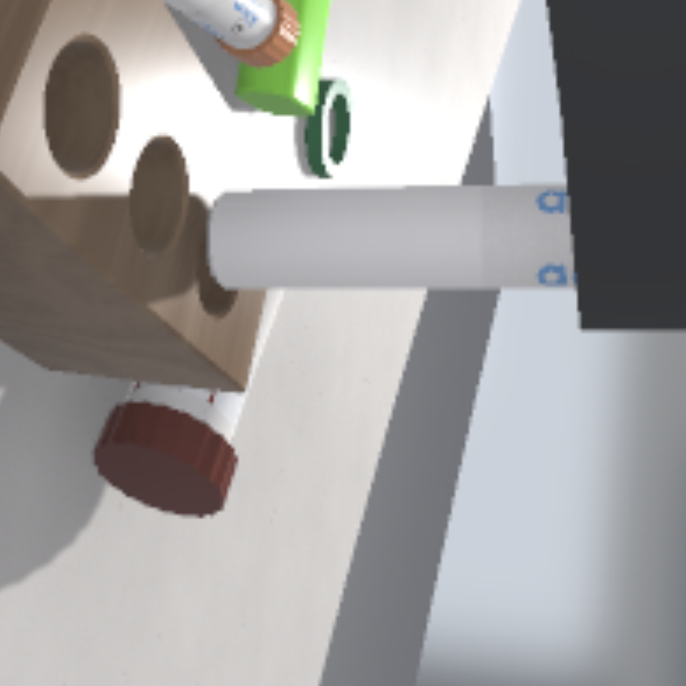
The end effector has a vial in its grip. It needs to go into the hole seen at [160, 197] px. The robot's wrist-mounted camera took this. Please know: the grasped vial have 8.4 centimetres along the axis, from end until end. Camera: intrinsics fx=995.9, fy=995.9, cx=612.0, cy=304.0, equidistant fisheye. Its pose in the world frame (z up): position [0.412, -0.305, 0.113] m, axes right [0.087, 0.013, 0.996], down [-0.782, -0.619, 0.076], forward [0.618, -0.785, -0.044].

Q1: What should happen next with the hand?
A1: Swing the vial's rear end 4° toward the bottom of the picture and 3° nearer to the camera, pivoting on its leading end. Move the vial 0.0058 m toward the top of the picture and 0.0163 m nearer to the camera. Then guide it straight in.

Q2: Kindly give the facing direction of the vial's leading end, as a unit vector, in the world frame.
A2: [-0.09, -0.01, -1.00]

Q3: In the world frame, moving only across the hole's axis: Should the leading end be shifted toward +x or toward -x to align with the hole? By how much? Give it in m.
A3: 0.0065 m -x

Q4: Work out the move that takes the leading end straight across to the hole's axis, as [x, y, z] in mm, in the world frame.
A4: [-6.5, 16.0, 0.0]

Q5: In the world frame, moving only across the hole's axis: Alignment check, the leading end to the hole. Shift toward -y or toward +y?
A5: +y
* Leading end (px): (222, 240)
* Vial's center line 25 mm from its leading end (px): (377, 238)
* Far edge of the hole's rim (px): (186, 199)
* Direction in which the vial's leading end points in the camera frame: [-1.00, 0.00, 0.00]
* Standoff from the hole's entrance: 0.0027 m
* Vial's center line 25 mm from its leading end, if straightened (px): (374, 250)
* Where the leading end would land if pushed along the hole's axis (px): (207, 239)
